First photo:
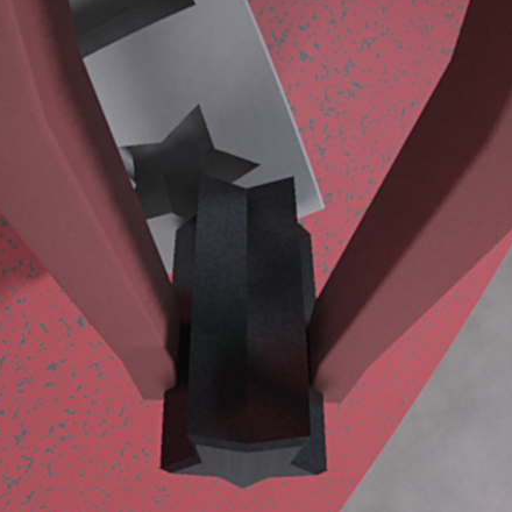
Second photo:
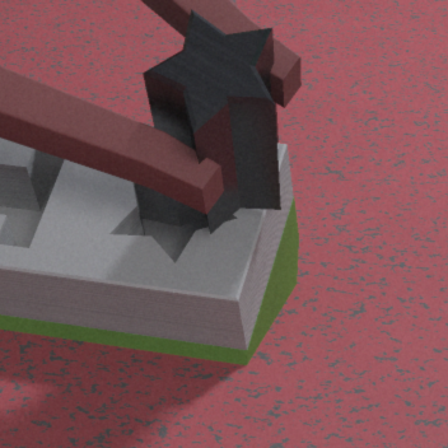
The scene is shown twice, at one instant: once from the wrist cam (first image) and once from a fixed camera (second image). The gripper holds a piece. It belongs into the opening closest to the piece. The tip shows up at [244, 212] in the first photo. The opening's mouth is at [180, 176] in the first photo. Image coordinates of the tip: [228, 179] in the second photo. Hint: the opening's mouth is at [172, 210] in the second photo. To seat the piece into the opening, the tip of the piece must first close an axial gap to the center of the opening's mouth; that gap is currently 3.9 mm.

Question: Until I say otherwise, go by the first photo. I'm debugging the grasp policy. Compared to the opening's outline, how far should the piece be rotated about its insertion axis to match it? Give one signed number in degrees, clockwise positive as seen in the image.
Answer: -21°

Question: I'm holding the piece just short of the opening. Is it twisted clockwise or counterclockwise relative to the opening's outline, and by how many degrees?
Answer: Clockwise, 21 degrees.

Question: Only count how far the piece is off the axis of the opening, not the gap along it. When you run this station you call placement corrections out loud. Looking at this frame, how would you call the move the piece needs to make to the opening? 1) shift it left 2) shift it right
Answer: 1

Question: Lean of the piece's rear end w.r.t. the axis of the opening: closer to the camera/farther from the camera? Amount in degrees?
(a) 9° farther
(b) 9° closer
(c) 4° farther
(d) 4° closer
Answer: a

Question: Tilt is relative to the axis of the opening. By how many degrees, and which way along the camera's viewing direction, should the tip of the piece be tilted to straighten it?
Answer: 9° away from the camera

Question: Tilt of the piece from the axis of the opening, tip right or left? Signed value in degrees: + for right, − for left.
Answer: 14

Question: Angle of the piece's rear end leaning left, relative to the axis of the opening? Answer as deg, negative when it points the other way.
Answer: 14

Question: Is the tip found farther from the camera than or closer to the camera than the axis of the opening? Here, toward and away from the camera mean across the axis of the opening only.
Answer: Farther
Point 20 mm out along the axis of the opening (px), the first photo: [193, 226]
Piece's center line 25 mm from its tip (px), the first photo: [244, 299]
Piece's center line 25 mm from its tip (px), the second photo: [223, 138]
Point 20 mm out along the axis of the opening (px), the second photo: [161, 160]
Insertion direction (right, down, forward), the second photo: [0.14, 0.52, 0.84]
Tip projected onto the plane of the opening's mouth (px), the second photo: [230, 189]
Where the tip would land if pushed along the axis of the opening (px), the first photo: [241, 203]
